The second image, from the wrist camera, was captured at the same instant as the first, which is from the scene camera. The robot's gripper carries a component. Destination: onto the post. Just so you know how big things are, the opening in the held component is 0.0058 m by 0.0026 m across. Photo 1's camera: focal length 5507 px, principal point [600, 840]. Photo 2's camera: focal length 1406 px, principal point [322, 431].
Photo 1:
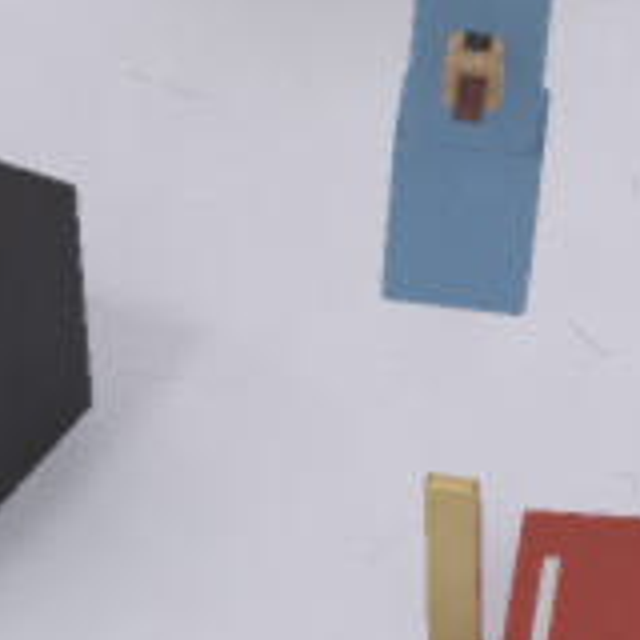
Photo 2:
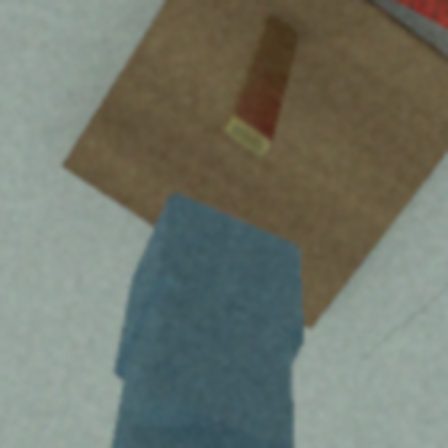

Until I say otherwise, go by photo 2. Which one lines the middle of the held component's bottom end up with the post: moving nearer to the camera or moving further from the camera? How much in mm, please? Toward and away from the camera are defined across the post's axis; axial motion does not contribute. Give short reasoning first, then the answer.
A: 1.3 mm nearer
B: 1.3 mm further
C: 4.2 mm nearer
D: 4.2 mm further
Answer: Photo 2: leading end at [215, 264], post at [247, 137]
Photo 1: leading end at [457, 275], post at [452, 479]
Let g be the gap along the axis, d the offset away from photo 2's camera, and s the offset to the right in photo 2
s ≈ 0.7 mm
In photo 2 it looks 12.8 mm out along the axis: 0.3 g + 0.96 d - 0.01 s = 12.8
In photo 1 it looks 19.8 mm out along the axis: 0.77 g - 0.64 d + 0.03 s = 19.8
Solving: g = 29.2 mm, d = 4.2 mm
So: C

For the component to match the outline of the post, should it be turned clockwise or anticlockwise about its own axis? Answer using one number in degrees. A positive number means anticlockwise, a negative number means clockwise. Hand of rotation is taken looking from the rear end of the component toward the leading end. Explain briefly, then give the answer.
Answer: Across its leading end, its midline runs from [150, 236] to [279, 291]
Matched to the post, that would run from [155, 227] to [274, 299]
So it's rolled about 9° anticlockwise
So: -9

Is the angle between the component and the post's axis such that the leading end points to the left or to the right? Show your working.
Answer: Leading end at [215, 264]
30 mm back along its center line: [204, 416]
If it were straight, that would be at [175, 399]
The difference has a component of 32.6 px to the right
At about 12.32 px/mm, that's 32.6 / 12.32 = 2.6 mm
Its rear end leans asin(2.6 / 30) = 5° that way, so its leading end points to the left
So: Left
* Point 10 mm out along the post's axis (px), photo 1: [450, 402]
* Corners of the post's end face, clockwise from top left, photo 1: [433, 472], [474, 479], [471, 485], [430, 479]
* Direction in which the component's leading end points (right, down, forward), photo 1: [-0.09, 0.71, 0.70]
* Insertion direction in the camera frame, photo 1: [0.00, 0.73, 0.69]
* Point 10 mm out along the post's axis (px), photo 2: [239, 163]
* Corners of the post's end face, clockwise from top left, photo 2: [234, 123], [265, 144], [260, 152], [229, 131]
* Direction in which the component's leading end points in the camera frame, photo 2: [-0.03, -0.52, 0.86]
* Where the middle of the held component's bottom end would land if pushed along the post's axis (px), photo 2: [242, 173]
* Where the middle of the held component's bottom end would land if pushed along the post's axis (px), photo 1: [461, 506]
